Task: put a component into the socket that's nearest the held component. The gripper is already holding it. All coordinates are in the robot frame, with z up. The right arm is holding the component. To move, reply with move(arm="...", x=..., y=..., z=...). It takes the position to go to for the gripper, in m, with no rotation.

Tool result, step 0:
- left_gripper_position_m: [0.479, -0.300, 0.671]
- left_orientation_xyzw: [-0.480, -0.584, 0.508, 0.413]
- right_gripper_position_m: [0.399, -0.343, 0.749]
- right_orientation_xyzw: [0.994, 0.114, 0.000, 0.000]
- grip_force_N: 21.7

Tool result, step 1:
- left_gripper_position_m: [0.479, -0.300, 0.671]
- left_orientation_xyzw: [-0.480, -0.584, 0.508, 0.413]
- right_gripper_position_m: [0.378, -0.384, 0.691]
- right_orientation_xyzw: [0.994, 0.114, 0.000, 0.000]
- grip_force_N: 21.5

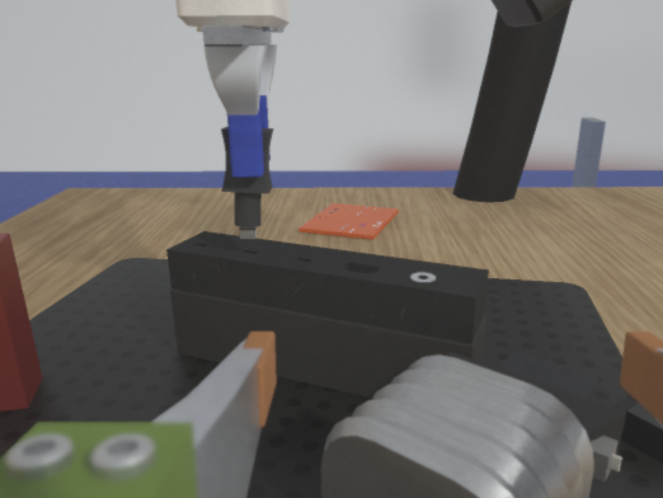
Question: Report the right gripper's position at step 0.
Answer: [0.399, -0.343, 0.749]
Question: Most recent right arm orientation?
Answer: [0.994, 0.114, 0.000, 0.000]
